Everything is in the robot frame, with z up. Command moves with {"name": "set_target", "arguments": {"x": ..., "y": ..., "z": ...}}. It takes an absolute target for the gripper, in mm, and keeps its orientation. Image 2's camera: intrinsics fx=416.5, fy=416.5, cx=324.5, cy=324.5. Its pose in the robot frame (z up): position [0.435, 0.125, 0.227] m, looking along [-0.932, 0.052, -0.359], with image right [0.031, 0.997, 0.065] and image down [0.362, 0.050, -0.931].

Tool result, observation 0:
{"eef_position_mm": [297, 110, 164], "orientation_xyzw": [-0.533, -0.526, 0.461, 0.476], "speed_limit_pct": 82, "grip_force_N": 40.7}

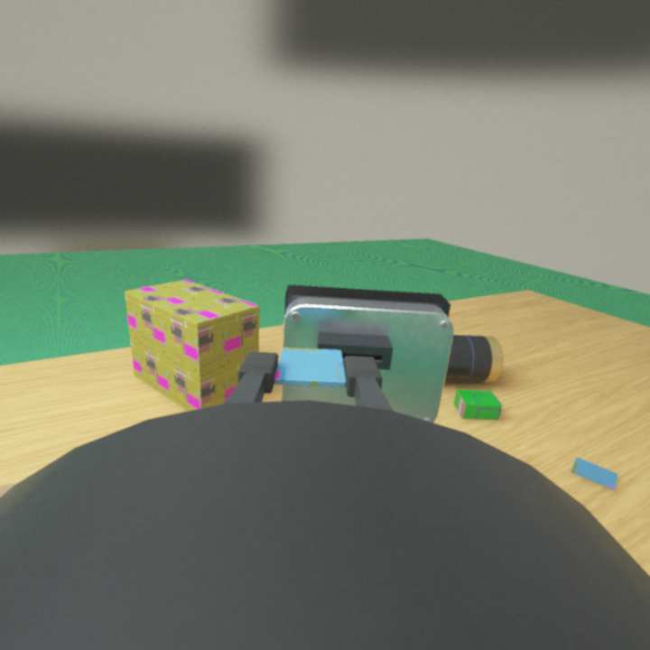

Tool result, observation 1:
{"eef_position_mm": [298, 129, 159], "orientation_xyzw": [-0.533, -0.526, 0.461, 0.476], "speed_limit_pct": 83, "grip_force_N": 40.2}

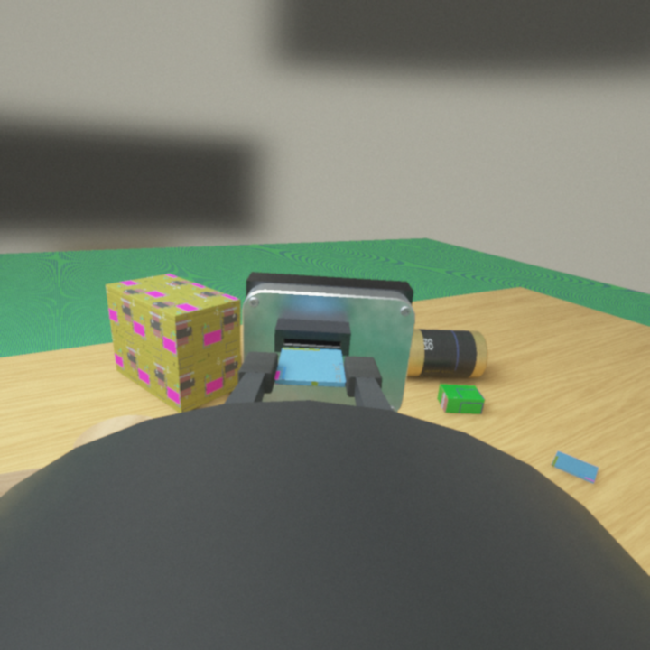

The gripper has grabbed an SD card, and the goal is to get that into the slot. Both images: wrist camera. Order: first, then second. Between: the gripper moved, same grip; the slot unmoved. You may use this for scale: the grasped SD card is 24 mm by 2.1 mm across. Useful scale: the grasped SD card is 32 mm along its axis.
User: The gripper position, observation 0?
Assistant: [297, 110, 164]

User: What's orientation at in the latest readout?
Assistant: [-0.533, -0.526, 0.461, 0.476]

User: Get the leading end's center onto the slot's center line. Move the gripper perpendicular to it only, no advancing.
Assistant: {"name": "set_target", "arguments": {"x": 298, "y": 129, "z": 159}}
